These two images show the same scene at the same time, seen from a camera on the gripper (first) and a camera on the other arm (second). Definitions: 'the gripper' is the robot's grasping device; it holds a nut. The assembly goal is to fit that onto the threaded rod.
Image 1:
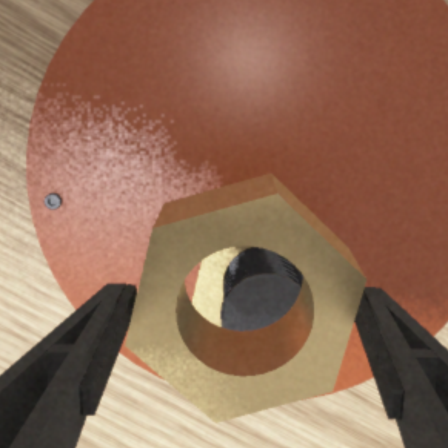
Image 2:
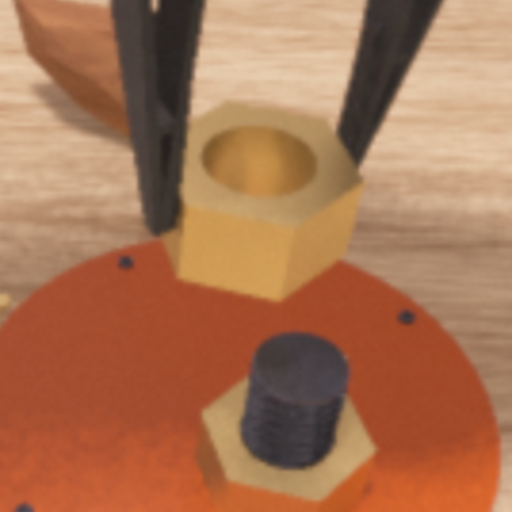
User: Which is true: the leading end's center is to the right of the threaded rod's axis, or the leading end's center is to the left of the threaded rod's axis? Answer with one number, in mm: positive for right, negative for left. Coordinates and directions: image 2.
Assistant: -17.2
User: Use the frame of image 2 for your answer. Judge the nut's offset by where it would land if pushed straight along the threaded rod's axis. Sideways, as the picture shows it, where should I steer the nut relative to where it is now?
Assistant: Further right
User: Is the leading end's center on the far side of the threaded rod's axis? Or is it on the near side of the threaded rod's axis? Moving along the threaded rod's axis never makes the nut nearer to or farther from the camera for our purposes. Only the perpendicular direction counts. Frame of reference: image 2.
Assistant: far side
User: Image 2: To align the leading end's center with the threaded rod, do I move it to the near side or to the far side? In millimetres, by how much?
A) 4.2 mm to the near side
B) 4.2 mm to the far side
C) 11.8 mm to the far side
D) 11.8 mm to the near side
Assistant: D
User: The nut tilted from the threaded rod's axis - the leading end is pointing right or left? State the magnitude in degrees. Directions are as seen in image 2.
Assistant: left, 1°
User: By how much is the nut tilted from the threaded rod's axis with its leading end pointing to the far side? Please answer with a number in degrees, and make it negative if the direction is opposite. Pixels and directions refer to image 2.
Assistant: 0
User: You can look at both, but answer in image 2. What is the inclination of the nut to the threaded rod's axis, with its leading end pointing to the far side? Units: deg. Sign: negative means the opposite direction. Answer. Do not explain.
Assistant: 0
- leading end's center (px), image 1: (243, 275)
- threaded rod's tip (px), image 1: (267, 318)
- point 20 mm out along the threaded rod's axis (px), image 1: (269, 352)
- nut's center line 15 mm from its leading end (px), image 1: (244, 301)
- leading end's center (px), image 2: (247, 234)
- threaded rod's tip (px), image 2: (301, 364)
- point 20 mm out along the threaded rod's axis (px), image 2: (314, 303)
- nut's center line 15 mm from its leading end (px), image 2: (255, 180)
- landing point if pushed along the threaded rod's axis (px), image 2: (235, 318)
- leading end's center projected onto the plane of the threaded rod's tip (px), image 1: (244, 241)
